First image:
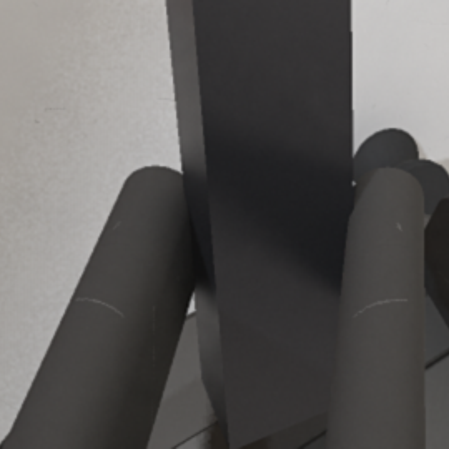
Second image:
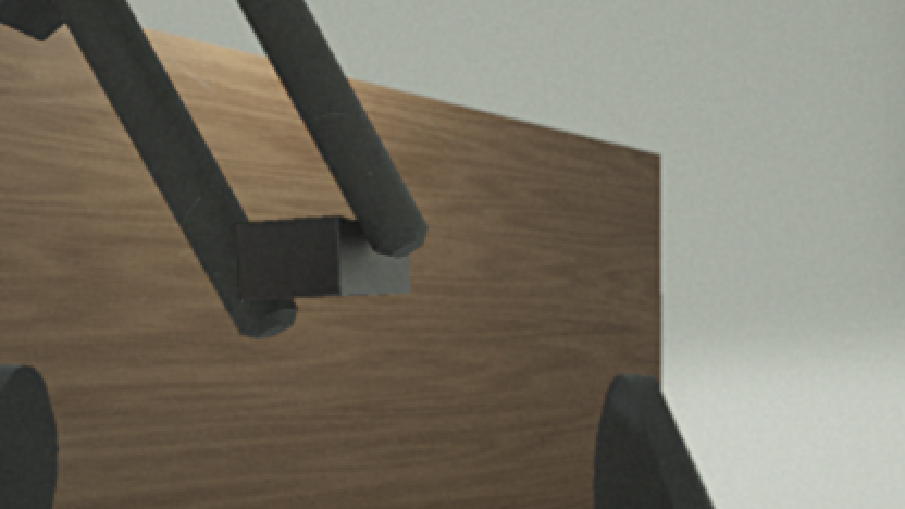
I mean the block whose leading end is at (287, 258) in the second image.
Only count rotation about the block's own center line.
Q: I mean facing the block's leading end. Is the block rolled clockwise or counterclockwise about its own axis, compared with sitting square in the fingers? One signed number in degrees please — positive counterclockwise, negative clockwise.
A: -28

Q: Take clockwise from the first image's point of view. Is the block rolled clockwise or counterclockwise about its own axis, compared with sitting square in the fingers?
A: counterclockwise
